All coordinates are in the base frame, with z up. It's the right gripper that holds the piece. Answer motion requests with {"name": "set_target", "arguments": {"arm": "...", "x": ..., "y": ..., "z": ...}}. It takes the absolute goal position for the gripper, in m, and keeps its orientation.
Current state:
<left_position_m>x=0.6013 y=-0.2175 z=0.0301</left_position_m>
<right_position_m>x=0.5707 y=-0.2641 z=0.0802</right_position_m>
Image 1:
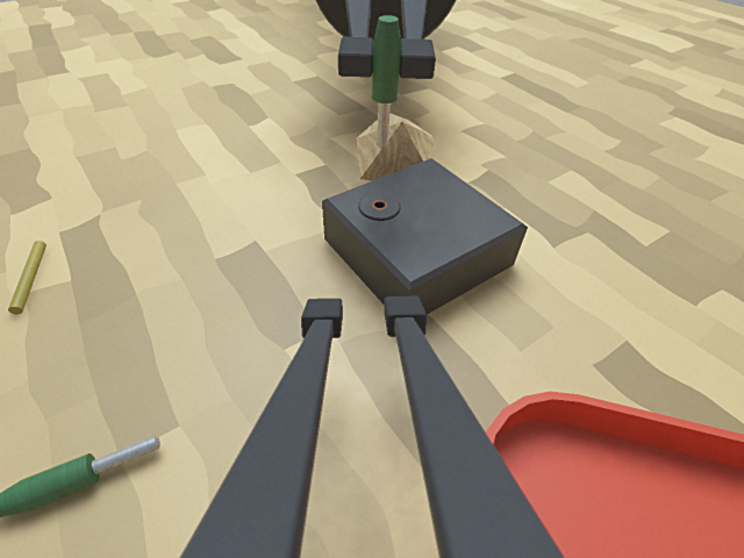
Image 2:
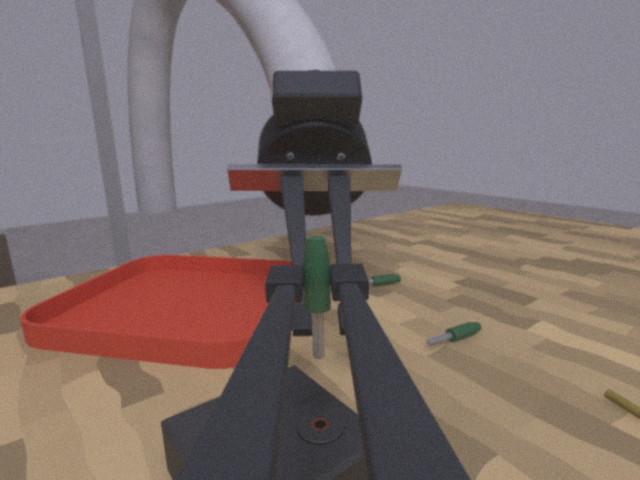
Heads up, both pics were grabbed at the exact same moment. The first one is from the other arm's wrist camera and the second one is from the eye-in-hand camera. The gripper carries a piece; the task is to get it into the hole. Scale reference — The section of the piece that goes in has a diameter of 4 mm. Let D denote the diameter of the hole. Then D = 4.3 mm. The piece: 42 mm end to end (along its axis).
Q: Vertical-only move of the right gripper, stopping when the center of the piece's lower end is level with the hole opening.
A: {"name": "set_target", "arguments": {"arm": "right", "x": 0.5707, "y": -0.2641, "z": 0.0535}}

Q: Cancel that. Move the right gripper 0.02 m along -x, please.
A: {"name": "set_target", "arguments": {"arm": "right", "x": 0.5507, "y": -0.2641, "z": 0.0802}}
